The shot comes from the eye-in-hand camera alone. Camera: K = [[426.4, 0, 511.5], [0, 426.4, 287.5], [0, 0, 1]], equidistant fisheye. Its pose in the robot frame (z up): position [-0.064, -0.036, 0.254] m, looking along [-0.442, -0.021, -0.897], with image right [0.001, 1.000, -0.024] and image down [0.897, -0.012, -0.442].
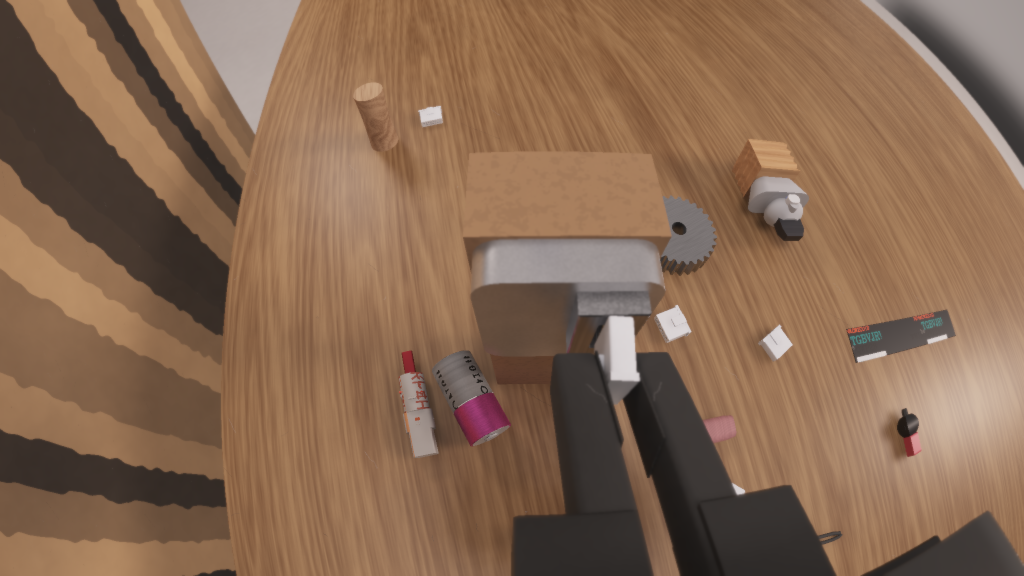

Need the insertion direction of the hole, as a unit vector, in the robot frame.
[-1.00, 0.00, 0.00]

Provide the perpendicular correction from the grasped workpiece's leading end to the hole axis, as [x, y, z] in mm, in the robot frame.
[0.0, -0.7, -7.1]

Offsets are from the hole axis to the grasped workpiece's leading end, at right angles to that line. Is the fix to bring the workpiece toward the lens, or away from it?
Away from the lens, 7 mm.

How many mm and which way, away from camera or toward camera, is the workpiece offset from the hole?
7 mm toward the camera.

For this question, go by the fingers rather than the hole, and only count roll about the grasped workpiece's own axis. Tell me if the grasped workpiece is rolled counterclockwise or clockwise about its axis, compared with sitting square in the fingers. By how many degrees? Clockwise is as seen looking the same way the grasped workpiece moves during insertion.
Clockwise, 0.2°

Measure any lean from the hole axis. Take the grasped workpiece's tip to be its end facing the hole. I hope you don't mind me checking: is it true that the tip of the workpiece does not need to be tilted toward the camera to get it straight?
No

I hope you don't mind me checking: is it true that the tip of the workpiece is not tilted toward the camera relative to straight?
Yes

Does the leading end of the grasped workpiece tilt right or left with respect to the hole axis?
Right

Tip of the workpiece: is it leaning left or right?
Right.

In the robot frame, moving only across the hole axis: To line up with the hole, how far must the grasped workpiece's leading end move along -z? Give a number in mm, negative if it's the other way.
+7
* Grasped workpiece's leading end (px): (612, 331)
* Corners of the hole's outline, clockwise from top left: (598, 324), (624, 324), (610, 347), (588, 348)
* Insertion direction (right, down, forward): [0.00, -0.90, 0.44]
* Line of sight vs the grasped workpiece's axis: 64.7°
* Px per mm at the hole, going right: 3.5
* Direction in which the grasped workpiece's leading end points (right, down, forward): [0.07, -0.85, 0.51]
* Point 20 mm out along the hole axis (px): (610, 405)
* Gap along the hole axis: 1 mm
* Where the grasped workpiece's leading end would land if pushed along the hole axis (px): (612, 328)
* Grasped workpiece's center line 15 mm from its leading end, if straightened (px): (617, 385)
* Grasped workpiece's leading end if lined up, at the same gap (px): (605, 340)
